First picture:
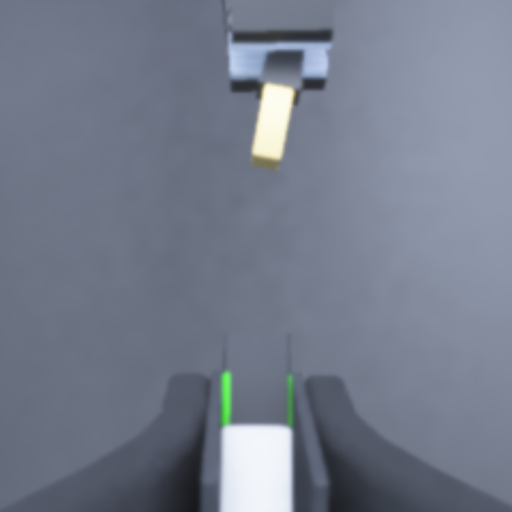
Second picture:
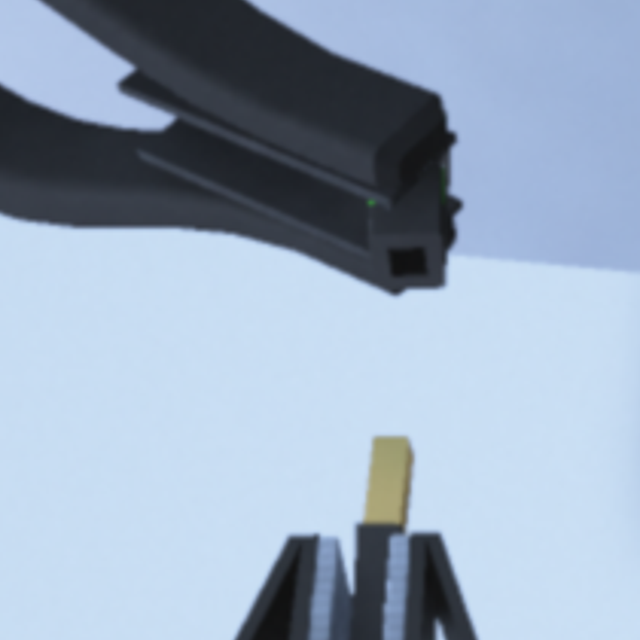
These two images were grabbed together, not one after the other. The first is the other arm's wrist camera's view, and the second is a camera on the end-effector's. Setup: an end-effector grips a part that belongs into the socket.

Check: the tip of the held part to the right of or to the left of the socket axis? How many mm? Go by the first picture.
right, 1 mm
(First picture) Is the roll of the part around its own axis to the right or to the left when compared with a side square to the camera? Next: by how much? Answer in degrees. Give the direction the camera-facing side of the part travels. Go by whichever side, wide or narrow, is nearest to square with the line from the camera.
Can't tell exactly from this view: probably between 17° left and 19° right. I'd look again from closer, or from another side.
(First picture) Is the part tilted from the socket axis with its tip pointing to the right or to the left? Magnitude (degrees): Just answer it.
left, 10°
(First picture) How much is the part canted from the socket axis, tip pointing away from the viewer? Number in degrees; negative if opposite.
4
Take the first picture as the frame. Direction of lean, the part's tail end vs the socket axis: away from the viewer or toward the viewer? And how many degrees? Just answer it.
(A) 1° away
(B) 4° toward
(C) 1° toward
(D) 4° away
B
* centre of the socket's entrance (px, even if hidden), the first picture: (256,344)
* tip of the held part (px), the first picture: (265,162)
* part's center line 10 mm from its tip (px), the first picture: (276,101)
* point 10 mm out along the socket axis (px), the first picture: (256,276)
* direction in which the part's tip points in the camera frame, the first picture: [-0.18, 0.92, -0.35]
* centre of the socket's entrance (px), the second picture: (407,262)
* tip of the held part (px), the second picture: (394,444)
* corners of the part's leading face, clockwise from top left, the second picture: (372,435), (408,435), (414,454), (379,454)
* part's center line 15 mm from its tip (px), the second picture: (380,567)
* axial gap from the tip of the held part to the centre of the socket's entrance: 28 mm
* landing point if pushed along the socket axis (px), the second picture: (405,269)
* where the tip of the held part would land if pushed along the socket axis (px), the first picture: (264,343)
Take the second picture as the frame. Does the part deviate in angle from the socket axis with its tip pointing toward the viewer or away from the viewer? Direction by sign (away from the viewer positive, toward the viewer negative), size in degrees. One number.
-10
